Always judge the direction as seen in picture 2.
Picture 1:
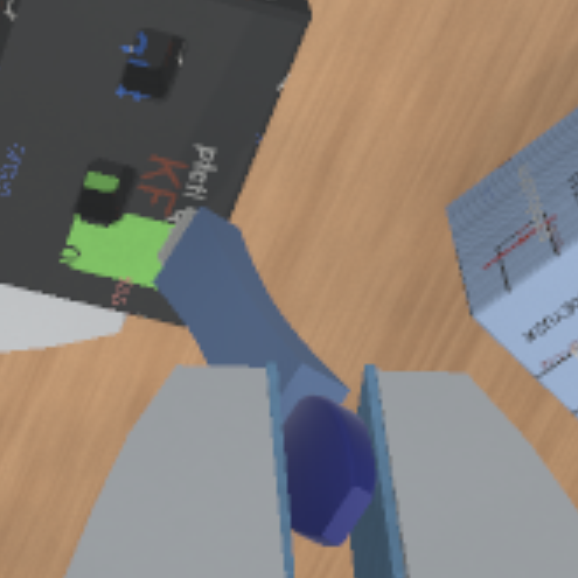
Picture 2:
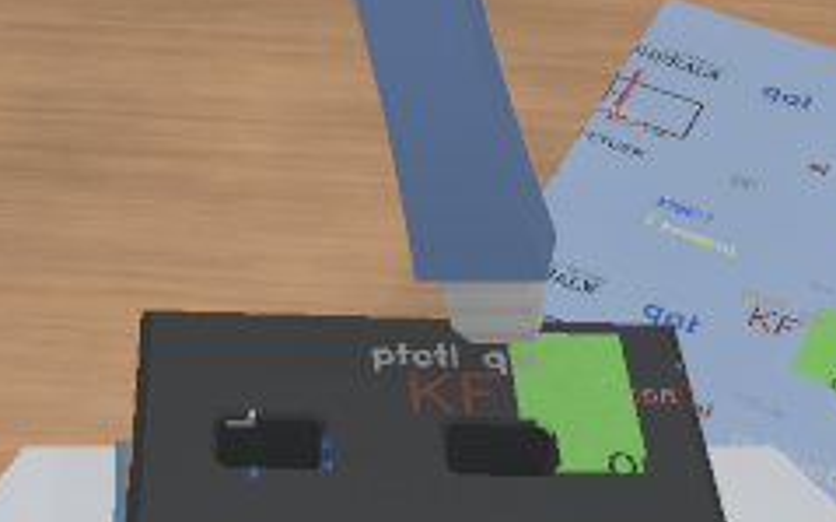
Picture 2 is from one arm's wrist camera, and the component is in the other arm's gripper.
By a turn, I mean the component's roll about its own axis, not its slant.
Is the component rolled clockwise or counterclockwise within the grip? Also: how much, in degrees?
Clockwise, 30°
